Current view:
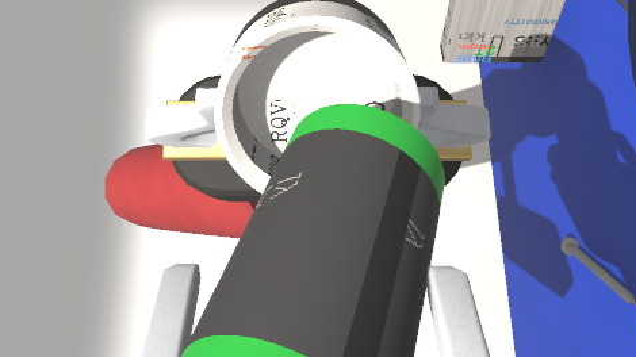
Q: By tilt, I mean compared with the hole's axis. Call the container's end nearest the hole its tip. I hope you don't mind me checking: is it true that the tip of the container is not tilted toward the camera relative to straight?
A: No

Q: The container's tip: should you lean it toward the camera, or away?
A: away

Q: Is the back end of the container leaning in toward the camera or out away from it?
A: away

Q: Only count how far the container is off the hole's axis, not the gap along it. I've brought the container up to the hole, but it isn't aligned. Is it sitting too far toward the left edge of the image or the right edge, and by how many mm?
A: The right edge, 9.1 mm

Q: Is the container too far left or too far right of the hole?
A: right

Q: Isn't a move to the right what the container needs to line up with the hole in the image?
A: No

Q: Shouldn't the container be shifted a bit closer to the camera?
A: Yes

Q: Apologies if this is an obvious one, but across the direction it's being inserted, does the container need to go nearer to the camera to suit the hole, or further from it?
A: nearer

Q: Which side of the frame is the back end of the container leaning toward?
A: Left

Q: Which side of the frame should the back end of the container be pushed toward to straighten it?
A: Right

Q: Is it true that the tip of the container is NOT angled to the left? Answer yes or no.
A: yes
